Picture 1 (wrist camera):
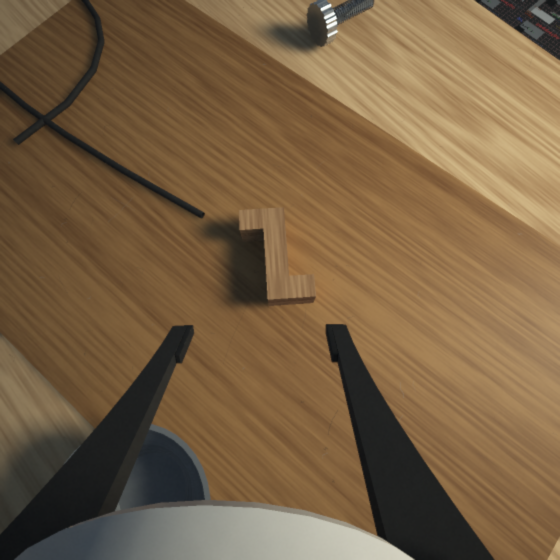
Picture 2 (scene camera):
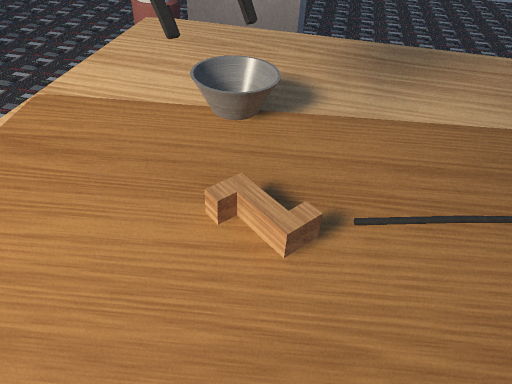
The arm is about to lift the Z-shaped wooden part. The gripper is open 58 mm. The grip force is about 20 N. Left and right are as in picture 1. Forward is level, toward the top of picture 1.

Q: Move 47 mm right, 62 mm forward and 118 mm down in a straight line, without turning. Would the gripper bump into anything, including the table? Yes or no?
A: Yes
